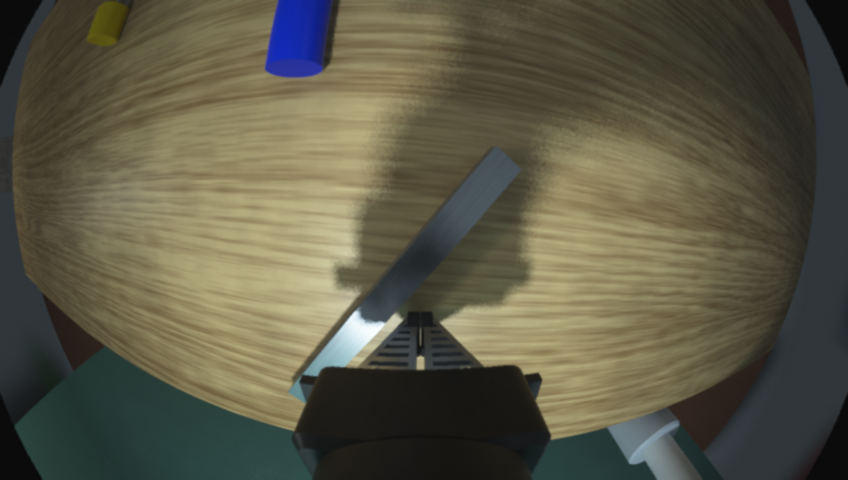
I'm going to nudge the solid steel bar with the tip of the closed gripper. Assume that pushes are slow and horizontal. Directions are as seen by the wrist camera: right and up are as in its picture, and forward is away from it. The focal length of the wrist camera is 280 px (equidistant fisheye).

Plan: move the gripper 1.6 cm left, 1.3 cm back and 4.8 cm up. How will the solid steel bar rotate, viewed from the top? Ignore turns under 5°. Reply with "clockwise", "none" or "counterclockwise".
counterclockwise

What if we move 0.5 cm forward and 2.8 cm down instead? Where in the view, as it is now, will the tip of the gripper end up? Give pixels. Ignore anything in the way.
[420, 361]

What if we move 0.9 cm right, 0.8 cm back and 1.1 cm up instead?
[435, 308]

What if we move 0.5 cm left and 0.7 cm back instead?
[412, 326]

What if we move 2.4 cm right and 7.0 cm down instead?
[456, 417]
